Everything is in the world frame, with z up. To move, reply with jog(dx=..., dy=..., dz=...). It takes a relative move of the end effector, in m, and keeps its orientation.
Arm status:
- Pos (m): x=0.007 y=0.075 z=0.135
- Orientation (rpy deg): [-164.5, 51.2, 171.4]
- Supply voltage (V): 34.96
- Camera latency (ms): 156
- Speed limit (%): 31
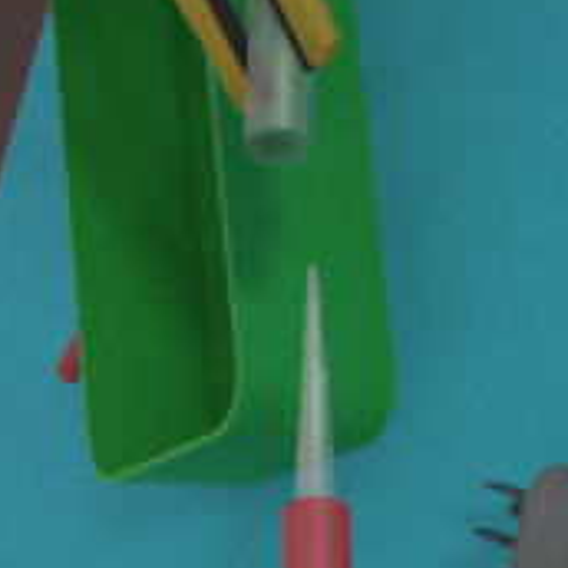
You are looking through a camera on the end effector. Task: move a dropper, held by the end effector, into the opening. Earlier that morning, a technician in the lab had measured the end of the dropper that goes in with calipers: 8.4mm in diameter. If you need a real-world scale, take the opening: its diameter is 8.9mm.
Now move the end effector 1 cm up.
jog(dx=0.000, dy=0.000, dz=0.010)
